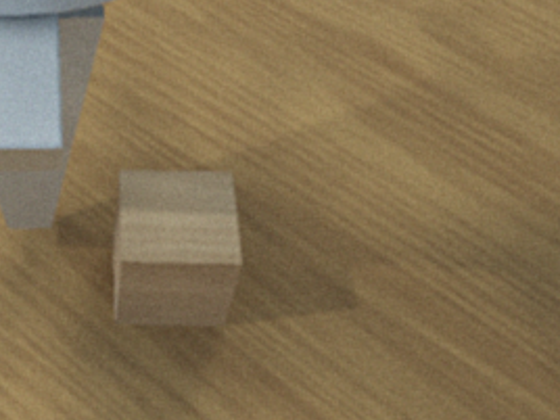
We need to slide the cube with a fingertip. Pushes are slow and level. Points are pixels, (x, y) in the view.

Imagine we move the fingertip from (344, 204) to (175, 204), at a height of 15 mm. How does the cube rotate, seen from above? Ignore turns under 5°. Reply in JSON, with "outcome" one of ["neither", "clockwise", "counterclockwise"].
{"outcome": "counterclockwise"}
